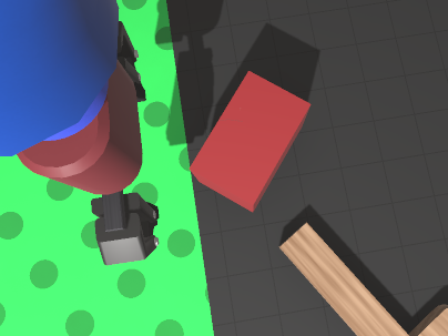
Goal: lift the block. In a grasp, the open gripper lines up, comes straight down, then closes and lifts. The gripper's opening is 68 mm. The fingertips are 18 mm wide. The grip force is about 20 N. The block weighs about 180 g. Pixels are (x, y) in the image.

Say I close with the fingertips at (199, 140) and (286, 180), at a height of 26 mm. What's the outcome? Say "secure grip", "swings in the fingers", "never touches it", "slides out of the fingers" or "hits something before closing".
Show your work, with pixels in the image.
Way in: clear.
The fingers overlap it by 28 mm from their tips.
Width at the pads: 48 mm
Once gripped, the pads press on it about 5° from head-on.
Weight: about 180 g
Center of mass: (251, 145), 12 mm horizontally from the middle of where it's gripped
The pads can hold that.
Answer: secure grip
